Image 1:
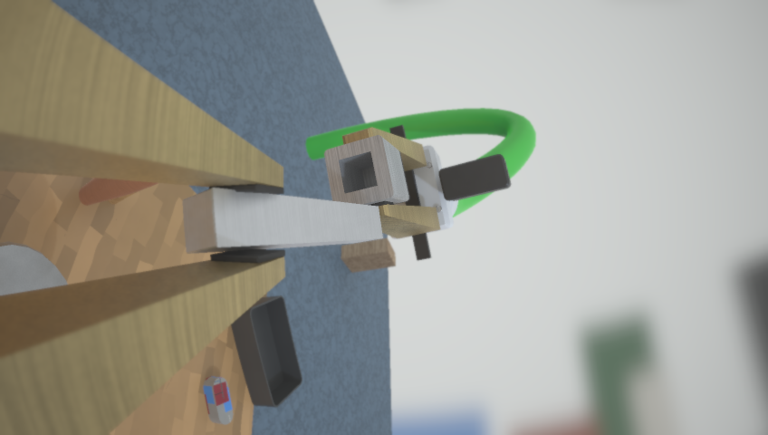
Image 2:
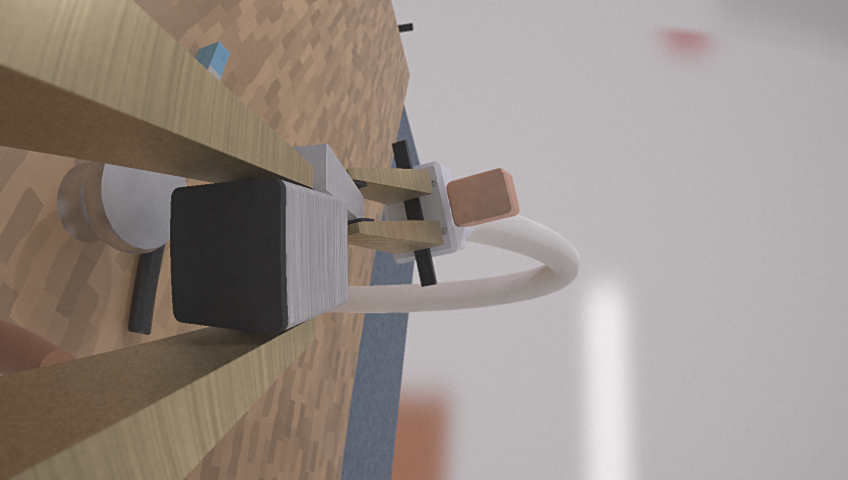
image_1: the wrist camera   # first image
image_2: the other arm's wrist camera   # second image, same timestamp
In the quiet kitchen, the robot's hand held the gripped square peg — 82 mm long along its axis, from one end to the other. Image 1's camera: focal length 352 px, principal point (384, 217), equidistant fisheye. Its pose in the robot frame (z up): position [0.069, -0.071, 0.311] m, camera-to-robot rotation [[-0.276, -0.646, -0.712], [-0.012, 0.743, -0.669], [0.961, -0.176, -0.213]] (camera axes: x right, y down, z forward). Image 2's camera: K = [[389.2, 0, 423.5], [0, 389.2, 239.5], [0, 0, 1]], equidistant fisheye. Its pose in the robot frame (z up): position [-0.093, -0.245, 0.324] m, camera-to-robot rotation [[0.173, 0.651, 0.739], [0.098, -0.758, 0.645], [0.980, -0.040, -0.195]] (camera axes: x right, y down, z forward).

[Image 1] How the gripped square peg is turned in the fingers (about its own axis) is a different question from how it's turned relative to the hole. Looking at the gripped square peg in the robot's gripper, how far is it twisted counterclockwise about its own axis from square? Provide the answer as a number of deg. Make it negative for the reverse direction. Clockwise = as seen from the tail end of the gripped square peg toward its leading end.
10

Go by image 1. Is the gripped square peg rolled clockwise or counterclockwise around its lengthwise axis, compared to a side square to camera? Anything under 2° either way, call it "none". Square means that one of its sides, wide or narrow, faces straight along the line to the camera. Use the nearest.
counterclockwise

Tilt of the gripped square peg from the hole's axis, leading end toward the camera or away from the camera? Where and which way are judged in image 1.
toward

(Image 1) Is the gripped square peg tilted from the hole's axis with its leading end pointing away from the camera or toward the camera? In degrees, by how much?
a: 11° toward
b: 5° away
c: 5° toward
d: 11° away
a

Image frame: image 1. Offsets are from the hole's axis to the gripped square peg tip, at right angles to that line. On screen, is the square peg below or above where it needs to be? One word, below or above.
below

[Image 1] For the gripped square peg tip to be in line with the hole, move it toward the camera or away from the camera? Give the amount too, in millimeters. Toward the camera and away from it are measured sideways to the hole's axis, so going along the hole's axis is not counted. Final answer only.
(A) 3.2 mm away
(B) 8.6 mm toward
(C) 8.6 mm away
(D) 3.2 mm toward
C

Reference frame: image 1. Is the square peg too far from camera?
No
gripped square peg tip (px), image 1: (367, 224)
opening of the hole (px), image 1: (357, 172)
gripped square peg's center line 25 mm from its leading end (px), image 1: (333, 224)
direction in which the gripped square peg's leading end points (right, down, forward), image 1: [0.44, 0.03, 0.90]
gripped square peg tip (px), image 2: (303, 168)
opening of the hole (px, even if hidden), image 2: (299, 251)
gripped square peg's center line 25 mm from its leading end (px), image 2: (323, 186)
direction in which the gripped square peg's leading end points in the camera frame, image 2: [0.03, -0.07, -1.00]
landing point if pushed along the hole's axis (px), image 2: (301, 167)
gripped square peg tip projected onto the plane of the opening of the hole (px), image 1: (368, 224)

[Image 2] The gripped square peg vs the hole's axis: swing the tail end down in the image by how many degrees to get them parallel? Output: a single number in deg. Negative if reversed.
-5

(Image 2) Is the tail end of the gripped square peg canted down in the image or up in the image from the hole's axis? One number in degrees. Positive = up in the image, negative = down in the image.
-5
